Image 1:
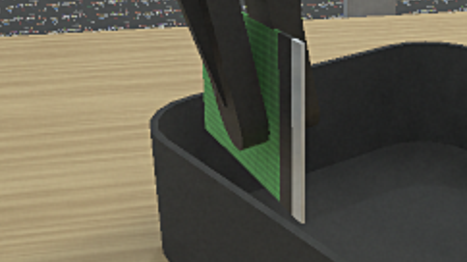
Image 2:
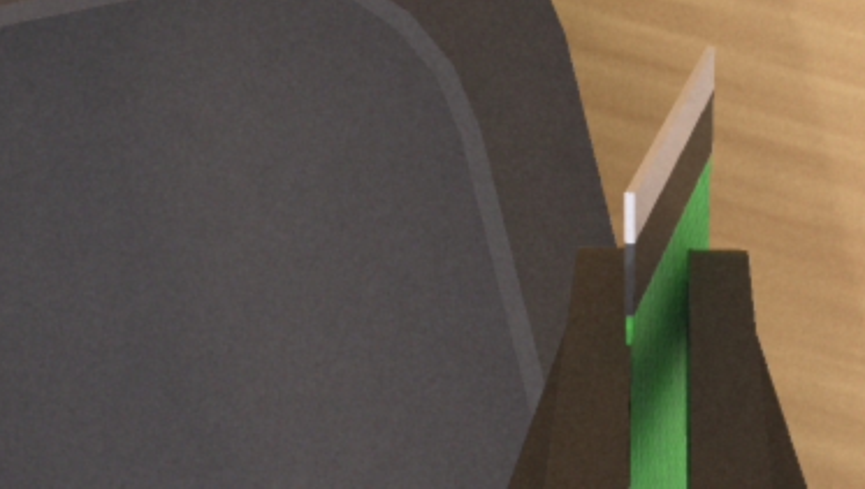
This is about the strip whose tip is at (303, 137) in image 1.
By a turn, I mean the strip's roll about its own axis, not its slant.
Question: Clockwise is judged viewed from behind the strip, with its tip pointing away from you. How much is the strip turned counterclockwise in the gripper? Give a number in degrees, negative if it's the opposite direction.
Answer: 13
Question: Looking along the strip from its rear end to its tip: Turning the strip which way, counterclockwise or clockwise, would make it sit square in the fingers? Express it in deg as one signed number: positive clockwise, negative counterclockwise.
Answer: 13
